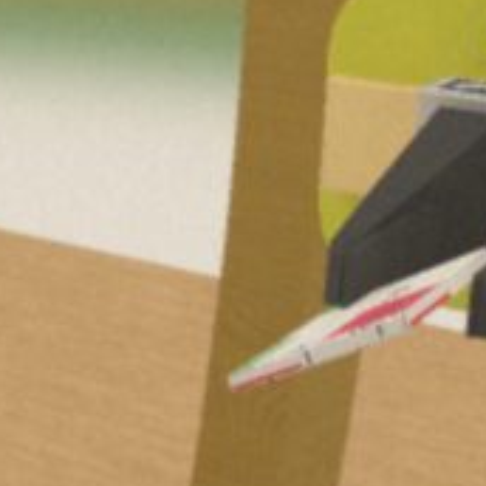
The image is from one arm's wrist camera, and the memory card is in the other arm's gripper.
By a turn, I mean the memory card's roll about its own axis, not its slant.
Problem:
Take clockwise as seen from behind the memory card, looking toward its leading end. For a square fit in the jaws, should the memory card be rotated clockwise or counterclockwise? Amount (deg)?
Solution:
Counterclockwise, 30°
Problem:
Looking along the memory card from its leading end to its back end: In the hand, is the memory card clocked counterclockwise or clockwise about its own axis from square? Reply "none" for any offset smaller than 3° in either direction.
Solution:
Counterclockwise
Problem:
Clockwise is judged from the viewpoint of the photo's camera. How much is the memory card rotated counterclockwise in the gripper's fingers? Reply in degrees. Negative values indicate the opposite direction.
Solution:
30
